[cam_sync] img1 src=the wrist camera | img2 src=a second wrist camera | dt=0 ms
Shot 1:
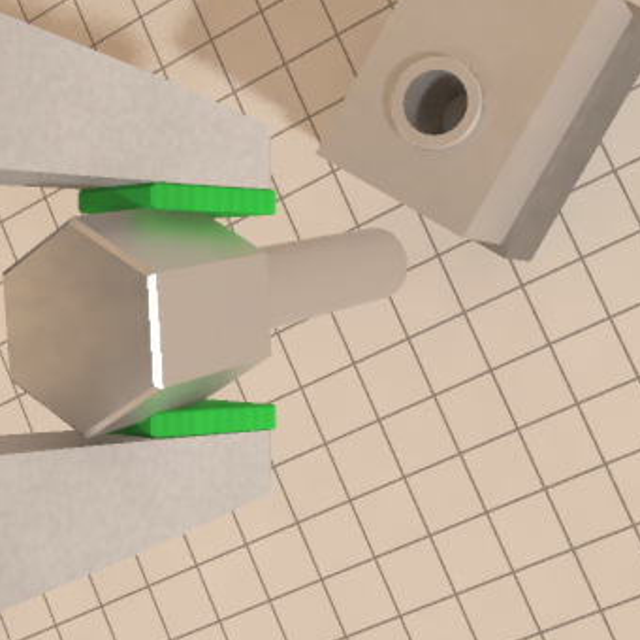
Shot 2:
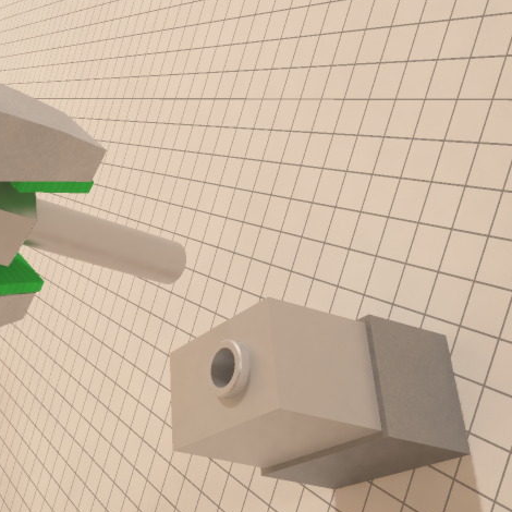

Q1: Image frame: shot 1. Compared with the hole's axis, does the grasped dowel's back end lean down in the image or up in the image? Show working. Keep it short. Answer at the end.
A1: Tip at (378, 262)
50 mm back along its center line: (132, 317)
If it were straight, that would be at (223, 250)
The difference has a component of 66.2 px down in the image
At about 11.19 px/mm, that's 66.2 / 11.19 = 5.9 mm
Its back end leans asin(5.9 / 50) = 7° that way, so its tip points up in the image
Answer: down
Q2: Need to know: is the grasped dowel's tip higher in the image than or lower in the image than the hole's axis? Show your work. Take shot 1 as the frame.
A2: Tip at (378, 262), hole at (435, 102)
Gap along the axis ≈ 24.5 mm
Pushed straight in, it lands at (428, 266)
Its miss has a component of 164.0 px down in the image
Scale that way ≈ 7.44 px/mm
Offset = 164.0 / 7.44 = 22.0 mm
Answer: lower
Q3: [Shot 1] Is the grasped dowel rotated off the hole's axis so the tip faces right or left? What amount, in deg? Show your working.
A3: Tip at (378, 262)
50 mm back along its center line: (132, 317)
If it were straight, that would be at (223, 250)
The difference has a component of 97.0 px left
At about 10.23 px/mm, that's 97.0 / 10.23 = 9.5 mm
Its back end leans asin(9.5 / 50) = 11° that way, so its tip points right
Answer: 11° right
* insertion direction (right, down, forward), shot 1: [0.39, 0.00, 0.92]
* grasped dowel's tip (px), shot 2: (174, 263)
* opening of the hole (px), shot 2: (222, 367)
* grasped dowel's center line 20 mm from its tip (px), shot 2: (95, 240)
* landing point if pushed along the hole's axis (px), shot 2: (276, 291)
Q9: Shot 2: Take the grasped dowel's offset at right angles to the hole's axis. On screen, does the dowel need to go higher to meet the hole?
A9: No
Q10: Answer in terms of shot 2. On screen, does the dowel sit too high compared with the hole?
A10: Yes
